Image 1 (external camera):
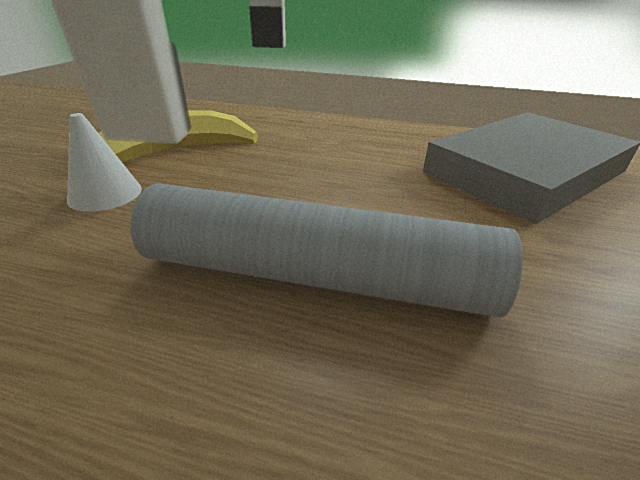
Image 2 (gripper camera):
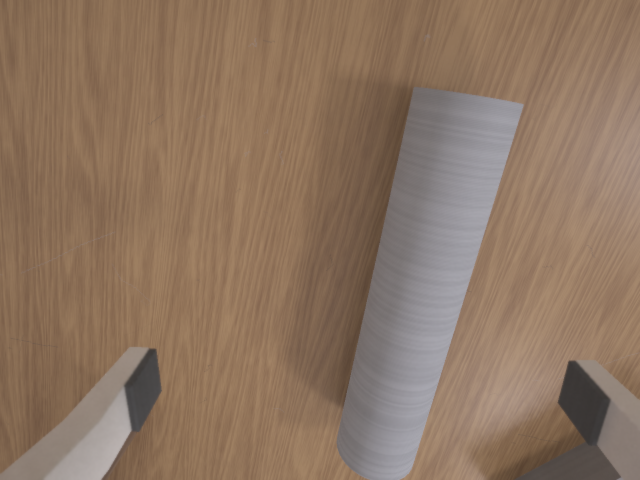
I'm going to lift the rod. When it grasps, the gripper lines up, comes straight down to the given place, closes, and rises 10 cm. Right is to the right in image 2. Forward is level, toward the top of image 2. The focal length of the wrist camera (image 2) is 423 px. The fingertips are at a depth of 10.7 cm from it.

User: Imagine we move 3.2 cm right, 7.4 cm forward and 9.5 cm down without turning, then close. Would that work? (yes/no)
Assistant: no

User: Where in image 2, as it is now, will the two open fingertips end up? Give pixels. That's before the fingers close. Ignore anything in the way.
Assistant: (301, 70) and (553, 75)
